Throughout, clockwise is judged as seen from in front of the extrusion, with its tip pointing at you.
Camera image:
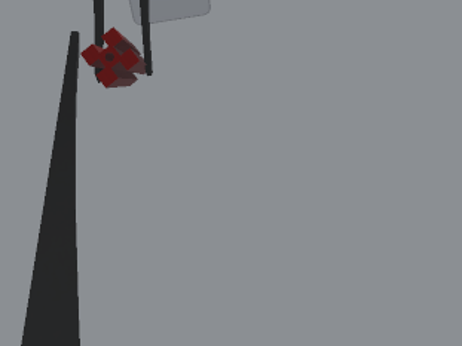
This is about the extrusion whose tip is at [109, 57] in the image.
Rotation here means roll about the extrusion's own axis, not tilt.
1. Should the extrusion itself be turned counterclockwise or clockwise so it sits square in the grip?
clockwise
